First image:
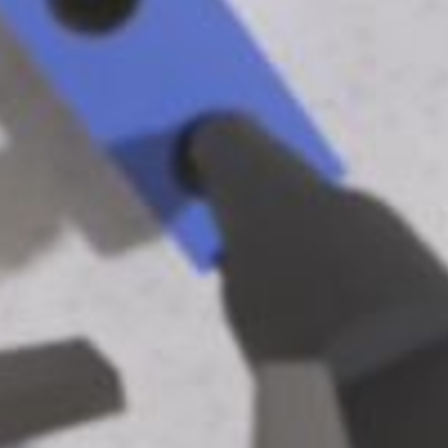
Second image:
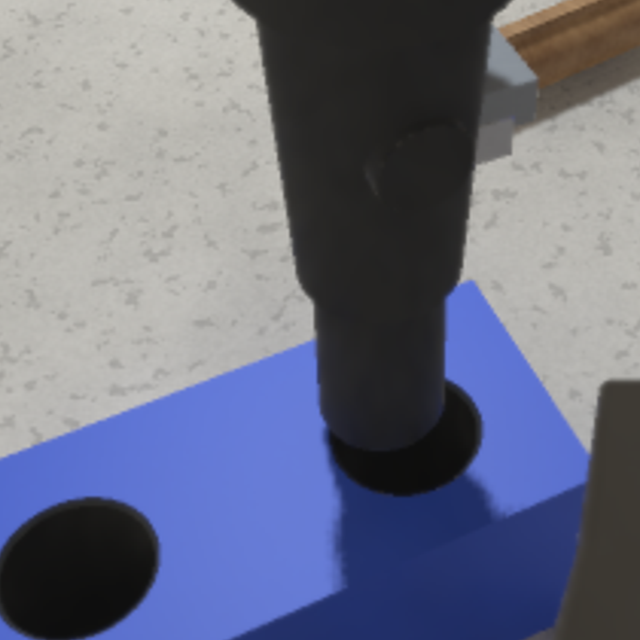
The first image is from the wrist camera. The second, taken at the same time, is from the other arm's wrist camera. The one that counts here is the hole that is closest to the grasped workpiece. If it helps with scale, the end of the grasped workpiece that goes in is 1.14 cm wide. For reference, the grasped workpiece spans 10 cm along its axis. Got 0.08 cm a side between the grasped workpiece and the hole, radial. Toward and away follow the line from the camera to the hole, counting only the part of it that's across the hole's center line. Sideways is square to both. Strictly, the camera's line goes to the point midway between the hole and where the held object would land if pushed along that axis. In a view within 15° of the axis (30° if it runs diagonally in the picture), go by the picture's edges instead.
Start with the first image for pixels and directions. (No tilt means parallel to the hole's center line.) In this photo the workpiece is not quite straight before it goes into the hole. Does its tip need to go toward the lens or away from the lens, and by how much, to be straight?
Away from the lens, 3°
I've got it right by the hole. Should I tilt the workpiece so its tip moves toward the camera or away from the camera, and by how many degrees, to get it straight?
Tip away from the camera, 3°
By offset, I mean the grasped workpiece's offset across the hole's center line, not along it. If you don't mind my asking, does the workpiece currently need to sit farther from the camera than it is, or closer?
farther
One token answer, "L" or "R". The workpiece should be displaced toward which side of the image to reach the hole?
L
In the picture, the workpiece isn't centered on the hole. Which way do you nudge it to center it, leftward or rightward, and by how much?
Leftward, 2 mm
